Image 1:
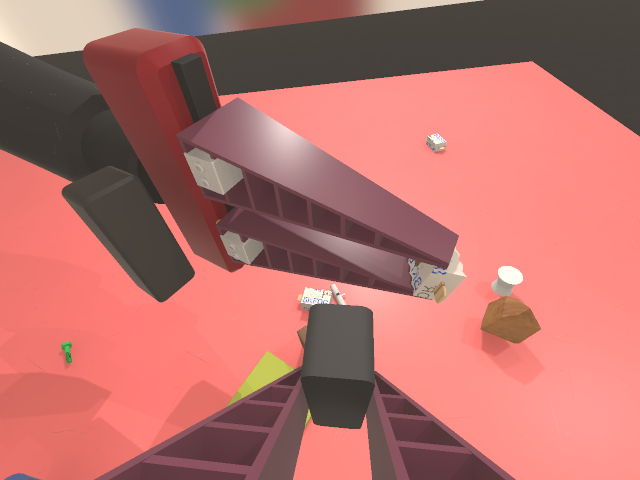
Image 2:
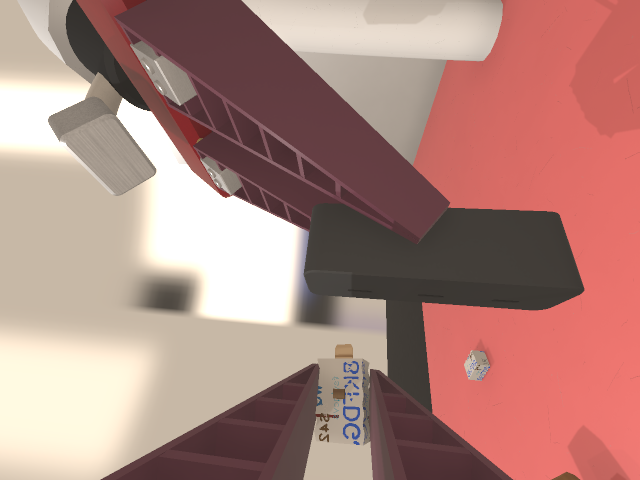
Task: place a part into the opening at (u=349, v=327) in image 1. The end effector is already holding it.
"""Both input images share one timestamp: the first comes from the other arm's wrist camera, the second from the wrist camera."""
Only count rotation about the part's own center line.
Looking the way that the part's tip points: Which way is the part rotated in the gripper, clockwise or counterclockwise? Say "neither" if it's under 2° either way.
counterclockwise
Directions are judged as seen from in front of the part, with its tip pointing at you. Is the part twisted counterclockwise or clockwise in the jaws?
clockwise
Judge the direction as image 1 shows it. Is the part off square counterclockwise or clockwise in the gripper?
clockwise
